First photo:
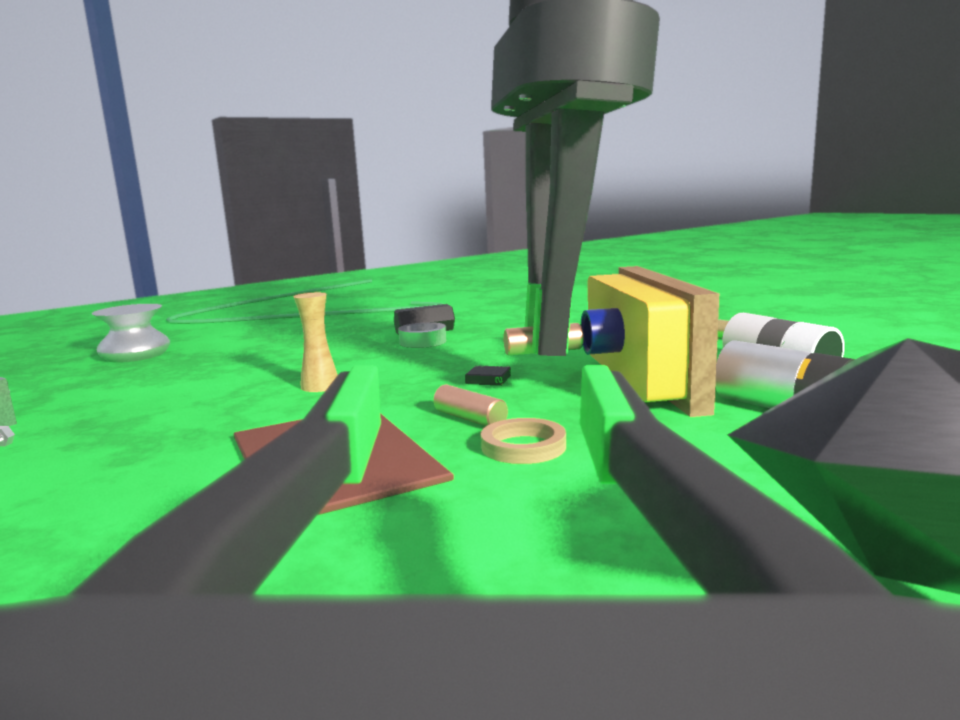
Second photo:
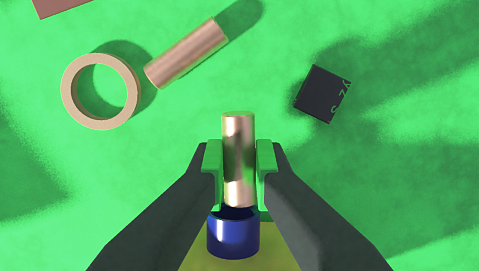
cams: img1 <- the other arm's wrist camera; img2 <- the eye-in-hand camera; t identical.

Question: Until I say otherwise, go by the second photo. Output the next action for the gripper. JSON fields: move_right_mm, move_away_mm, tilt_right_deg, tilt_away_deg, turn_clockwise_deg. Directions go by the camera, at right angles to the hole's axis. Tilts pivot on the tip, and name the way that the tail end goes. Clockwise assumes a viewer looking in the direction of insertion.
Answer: {"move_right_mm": -2.7, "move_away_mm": -2.0, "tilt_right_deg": 3, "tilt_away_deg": 0, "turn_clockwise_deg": 0}
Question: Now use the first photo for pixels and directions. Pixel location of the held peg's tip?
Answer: (579, 336)
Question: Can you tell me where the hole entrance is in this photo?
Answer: (586, 332)
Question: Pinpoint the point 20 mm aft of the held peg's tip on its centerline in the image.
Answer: (537, 339)
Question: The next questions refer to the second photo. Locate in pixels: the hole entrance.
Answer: (233, 210)
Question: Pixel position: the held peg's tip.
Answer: (240, 202)
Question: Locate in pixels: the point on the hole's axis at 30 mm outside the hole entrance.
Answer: (234, 133)
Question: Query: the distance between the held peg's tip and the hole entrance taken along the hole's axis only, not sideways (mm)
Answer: 2
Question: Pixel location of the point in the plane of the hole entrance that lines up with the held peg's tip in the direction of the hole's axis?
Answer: (240, 208)
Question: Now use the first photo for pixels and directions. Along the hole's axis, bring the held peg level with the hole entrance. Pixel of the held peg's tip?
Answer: (584, 335)
